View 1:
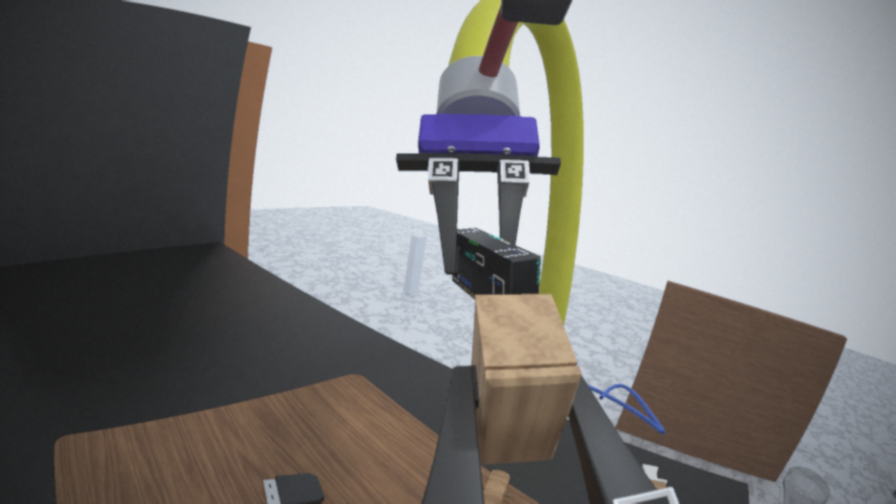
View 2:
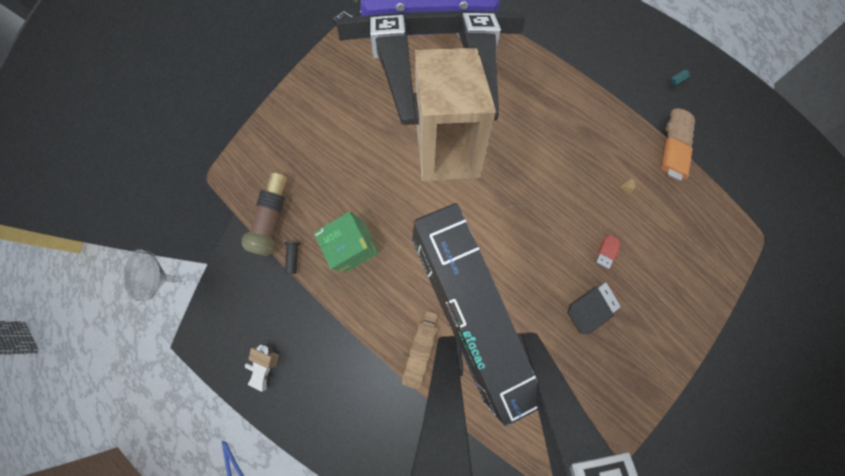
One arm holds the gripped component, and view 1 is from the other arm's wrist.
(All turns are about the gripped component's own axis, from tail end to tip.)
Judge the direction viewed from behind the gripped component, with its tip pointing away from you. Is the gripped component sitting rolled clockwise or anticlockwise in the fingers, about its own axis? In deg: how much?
2 degrees clockwise

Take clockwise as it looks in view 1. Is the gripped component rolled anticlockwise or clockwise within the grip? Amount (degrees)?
2 degrees anticlockwise

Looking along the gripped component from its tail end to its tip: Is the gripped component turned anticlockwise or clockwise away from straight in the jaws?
clockwise
